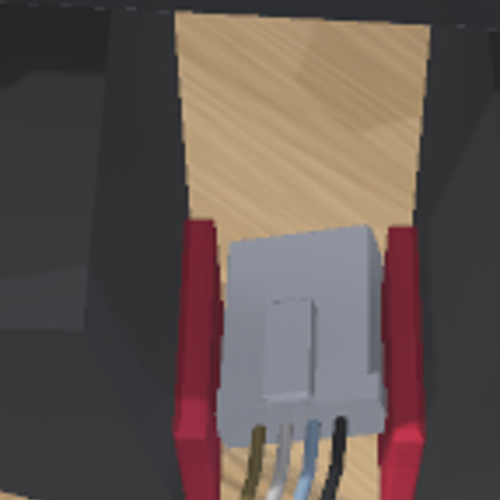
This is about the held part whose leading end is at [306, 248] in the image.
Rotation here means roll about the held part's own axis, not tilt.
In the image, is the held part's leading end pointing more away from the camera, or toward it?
Away
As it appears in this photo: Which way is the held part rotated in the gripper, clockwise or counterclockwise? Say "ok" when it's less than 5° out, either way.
Counterclockwise
